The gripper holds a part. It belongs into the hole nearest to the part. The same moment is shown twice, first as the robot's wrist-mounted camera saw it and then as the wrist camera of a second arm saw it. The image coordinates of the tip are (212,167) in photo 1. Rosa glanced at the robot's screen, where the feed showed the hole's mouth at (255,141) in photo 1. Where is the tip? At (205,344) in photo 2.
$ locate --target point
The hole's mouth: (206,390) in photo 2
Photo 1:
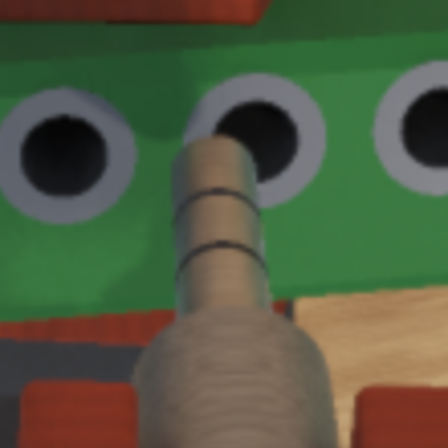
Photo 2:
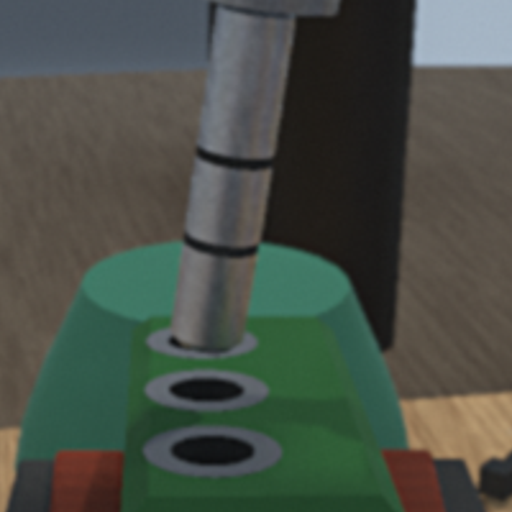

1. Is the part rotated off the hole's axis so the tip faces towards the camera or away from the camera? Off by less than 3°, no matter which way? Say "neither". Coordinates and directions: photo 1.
Towards
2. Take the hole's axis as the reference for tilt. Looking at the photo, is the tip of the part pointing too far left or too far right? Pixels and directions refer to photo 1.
It's pointing too far right.
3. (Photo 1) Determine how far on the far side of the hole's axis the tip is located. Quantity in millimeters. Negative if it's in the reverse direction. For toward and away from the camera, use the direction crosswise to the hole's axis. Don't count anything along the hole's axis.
-1.4
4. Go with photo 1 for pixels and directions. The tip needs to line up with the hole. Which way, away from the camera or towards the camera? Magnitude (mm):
1.4 mm away
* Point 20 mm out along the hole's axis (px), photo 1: (292,239)
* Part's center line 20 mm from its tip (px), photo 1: (224,307)
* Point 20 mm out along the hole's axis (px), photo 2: (208,170)
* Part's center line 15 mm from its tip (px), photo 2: (231,177)
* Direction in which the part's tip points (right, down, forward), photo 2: [-0.13, 0.91, 0.39]
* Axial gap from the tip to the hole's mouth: 5.6 mm
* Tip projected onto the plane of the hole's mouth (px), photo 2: (204,405)
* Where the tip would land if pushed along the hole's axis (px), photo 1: (204,142)
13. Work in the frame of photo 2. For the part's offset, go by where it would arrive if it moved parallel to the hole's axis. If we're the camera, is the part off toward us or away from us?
toward us
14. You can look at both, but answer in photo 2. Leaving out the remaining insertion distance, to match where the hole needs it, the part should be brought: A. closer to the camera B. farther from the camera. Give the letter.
B
